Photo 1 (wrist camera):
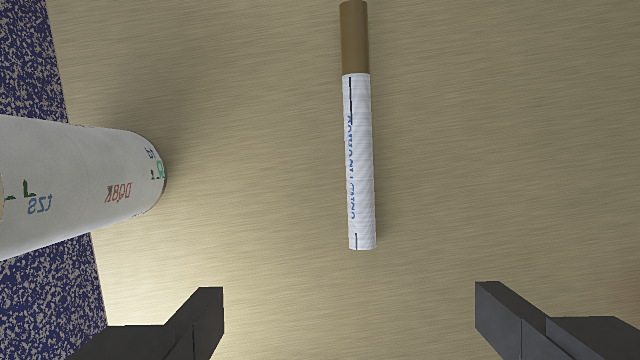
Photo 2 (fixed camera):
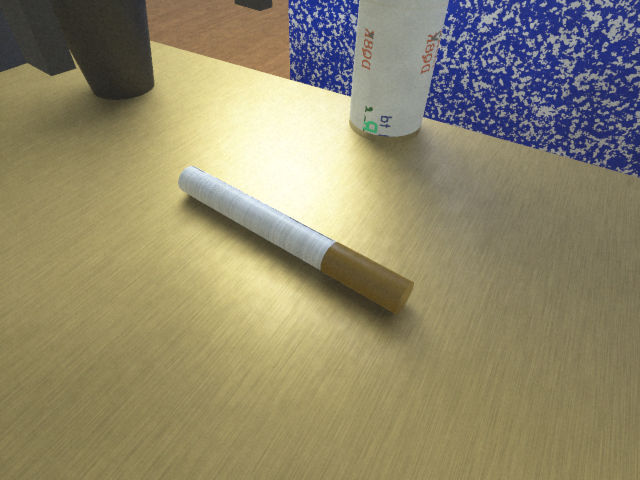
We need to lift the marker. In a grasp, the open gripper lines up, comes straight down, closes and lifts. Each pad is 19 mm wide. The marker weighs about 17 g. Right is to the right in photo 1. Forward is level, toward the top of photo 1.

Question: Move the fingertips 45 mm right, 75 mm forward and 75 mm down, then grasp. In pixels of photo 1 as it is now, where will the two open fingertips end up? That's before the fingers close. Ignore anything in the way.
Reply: [329, 135] and [506, 131]

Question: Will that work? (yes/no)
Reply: yes
